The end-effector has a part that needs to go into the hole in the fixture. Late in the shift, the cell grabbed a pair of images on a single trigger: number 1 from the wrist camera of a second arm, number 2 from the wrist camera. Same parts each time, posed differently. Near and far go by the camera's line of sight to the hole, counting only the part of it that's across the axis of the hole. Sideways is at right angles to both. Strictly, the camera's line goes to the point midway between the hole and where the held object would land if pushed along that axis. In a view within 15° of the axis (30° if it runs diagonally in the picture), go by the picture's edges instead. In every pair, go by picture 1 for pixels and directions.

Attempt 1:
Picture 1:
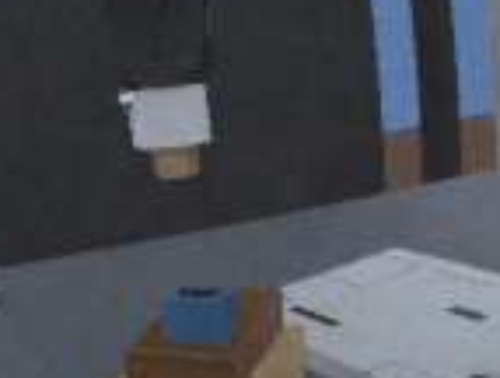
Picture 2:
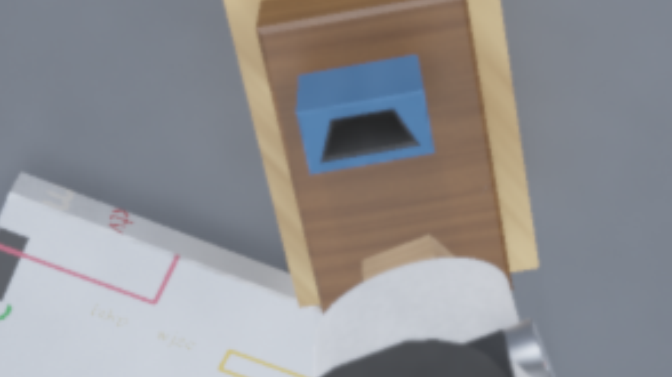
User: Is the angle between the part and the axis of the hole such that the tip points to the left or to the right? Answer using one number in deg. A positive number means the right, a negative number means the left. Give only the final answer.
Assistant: 1.1
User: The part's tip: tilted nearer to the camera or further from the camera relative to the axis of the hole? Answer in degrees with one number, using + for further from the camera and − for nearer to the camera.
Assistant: 1.4
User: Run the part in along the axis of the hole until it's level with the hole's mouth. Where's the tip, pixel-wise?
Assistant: (185, 293)

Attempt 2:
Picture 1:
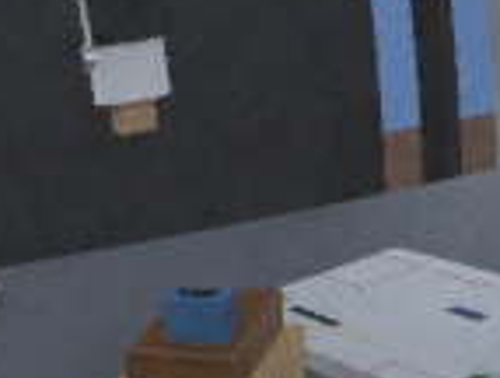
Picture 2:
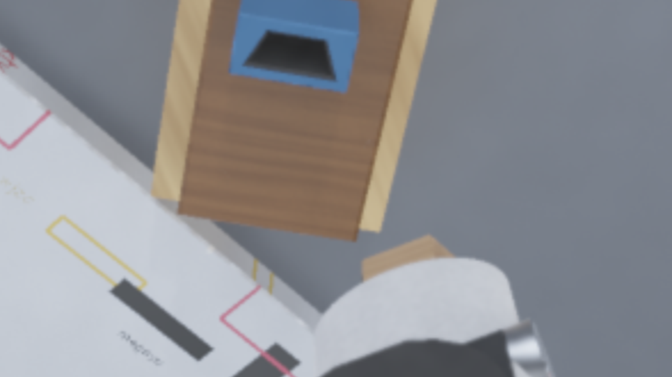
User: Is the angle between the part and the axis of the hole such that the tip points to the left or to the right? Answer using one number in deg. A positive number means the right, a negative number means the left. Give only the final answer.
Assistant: 1.1
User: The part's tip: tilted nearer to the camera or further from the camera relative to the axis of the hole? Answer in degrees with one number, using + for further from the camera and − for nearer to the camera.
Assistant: 3.3
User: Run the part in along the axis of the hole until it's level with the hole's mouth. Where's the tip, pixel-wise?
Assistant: (152, 289)

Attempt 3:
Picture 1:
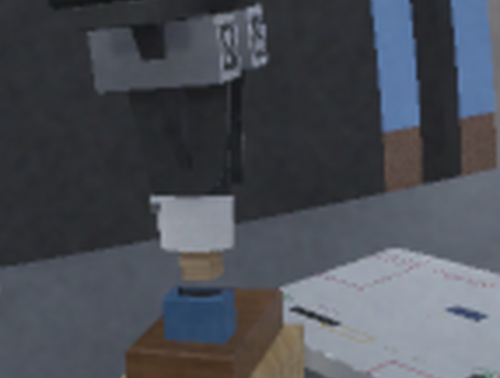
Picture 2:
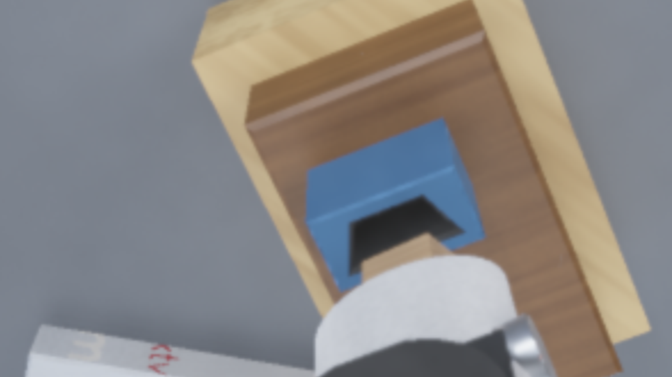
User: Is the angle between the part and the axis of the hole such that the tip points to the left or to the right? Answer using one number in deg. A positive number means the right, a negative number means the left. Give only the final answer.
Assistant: 0.0
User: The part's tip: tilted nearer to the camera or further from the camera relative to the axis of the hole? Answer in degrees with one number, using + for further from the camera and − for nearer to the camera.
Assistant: 0.0
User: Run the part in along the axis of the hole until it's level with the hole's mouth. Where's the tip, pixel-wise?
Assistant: (200, 290)

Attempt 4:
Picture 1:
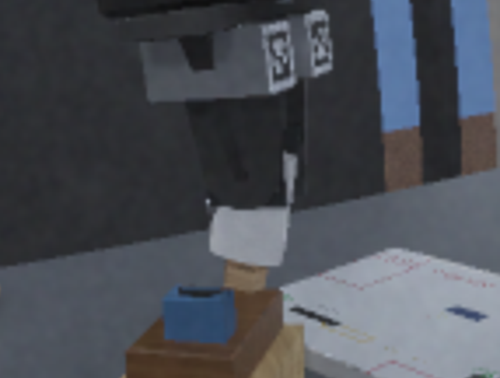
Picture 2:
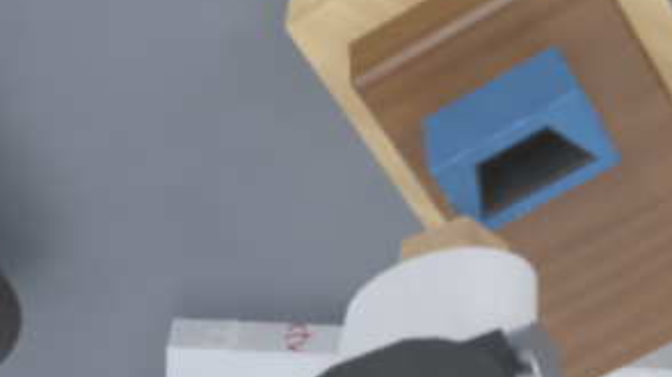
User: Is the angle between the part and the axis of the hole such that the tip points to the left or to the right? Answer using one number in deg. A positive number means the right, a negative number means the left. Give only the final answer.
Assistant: -10.7
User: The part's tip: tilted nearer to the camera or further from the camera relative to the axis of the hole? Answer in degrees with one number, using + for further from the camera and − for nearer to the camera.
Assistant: 3.7
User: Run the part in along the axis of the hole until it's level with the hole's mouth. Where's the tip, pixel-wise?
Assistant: (240, 291)
